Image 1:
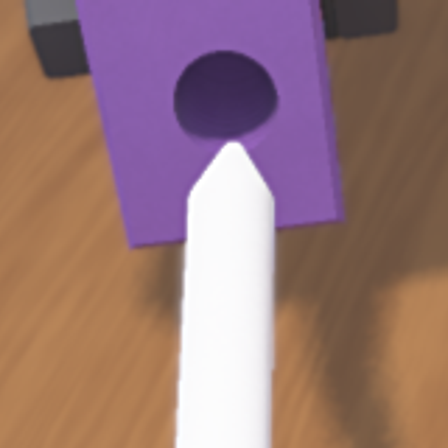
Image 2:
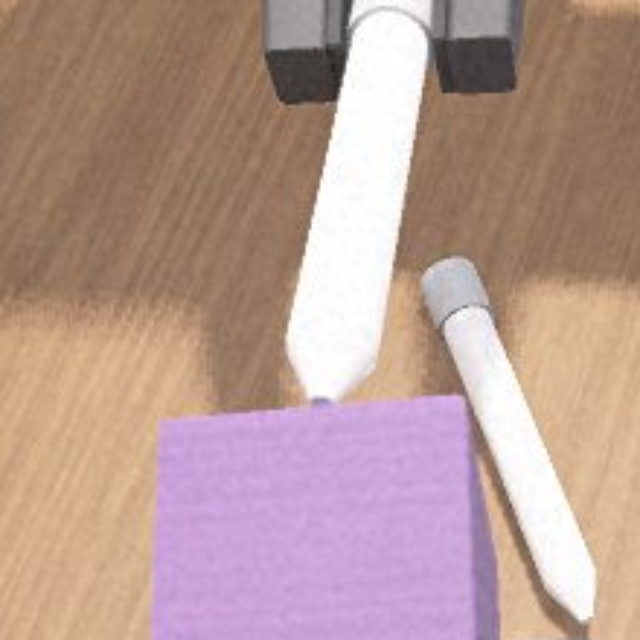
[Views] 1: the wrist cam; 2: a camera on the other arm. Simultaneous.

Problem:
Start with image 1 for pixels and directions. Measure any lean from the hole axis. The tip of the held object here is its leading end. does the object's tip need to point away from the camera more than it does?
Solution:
yes

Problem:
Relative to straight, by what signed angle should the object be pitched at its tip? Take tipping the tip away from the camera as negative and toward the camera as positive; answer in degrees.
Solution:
-19°

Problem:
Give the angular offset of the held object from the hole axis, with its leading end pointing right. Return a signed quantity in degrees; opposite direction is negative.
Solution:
1

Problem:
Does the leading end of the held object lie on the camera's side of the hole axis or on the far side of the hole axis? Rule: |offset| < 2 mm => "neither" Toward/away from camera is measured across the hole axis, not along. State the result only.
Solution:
neither

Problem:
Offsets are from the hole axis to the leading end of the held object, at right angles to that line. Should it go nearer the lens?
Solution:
Yes

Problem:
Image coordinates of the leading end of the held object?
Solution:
[233, 151]

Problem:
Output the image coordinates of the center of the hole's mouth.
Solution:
[225, 103]

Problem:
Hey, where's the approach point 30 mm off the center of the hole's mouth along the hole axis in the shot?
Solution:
[223, 232]

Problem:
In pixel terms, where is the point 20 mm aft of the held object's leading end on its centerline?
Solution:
[228, 299]

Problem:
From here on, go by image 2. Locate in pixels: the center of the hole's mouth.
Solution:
[325, 484]

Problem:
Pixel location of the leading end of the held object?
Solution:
[321, 403]

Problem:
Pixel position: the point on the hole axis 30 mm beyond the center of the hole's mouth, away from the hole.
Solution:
[325, 199]

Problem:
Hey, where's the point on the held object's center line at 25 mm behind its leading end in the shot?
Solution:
[353, 238]

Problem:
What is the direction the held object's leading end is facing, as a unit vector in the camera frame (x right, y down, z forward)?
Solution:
[-0.07, 0.77, -0.63]

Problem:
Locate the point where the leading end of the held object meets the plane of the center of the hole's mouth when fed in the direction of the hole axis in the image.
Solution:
[321, 493]

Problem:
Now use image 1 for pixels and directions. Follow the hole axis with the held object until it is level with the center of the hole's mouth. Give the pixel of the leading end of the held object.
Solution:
[233, 115]

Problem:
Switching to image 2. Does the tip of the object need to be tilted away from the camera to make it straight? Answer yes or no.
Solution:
yes

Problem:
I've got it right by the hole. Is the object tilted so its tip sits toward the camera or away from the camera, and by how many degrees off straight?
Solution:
Tip toward the camera, 18°

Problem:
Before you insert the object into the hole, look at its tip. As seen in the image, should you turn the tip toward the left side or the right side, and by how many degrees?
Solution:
The right side, 7 degrees

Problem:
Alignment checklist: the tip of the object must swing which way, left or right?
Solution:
right
